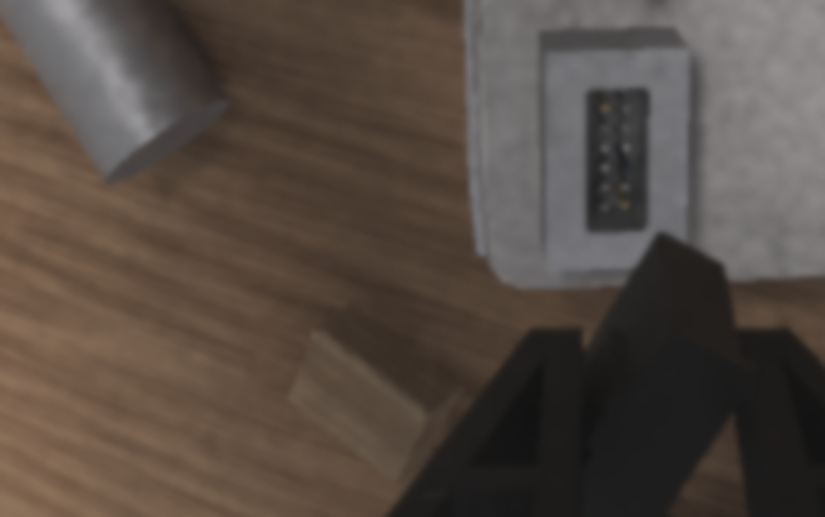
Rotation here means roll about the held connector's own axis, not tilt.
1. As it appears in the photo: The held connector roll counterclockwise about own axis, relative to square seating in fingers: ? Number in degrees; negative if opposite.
-29.6
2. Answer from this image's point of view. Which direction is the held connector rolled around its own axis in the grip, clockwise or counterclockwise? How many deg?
Clockwise, 29.6 degrees
